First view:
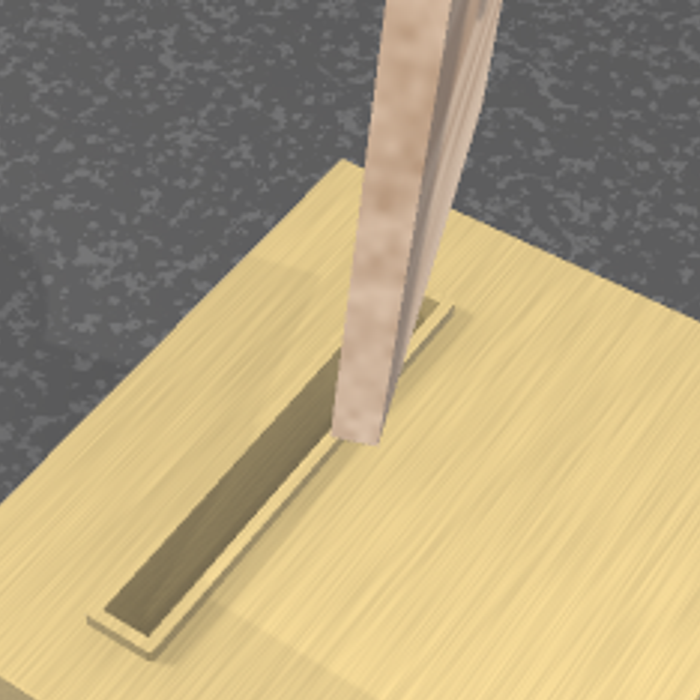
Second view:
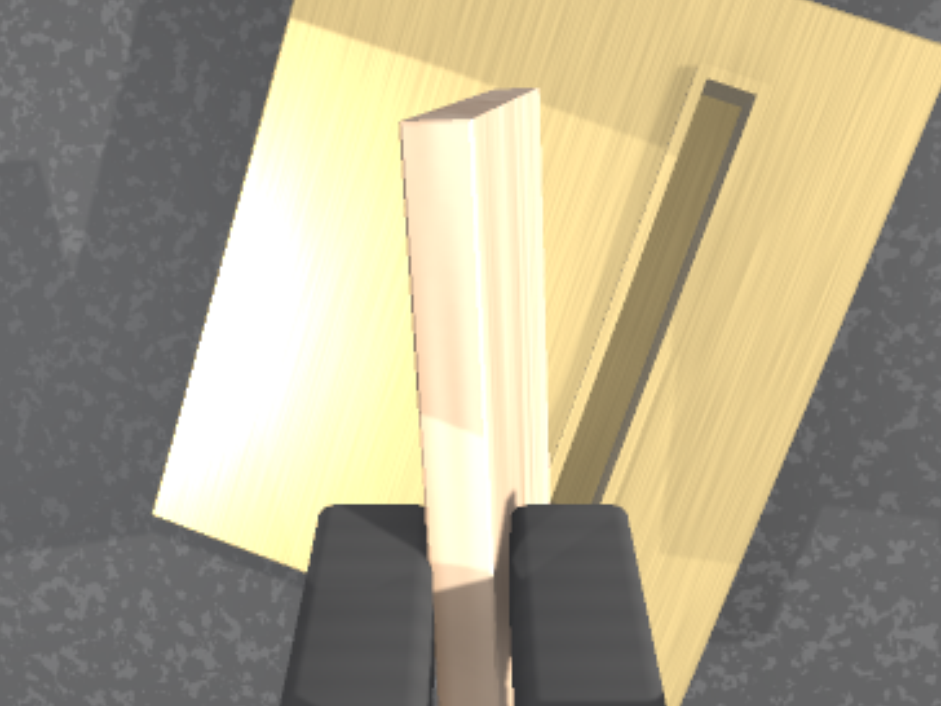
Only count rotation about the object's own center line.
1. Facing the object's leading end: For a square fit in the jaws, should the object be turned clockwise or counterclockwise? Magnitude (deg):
Counterclockwise, 3 deg
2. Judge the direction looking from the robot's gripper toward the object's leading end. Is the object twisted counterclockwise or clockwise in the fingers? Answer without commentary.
Counterclockwise
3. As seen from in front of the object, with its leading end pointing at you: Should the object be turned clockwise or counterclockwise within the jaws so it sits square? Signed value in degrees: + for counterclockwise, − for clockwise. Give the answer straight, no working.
3
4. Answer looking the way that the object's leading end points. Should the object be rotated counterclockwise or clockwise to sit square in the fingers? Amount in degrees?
Clockwise, 3 deg
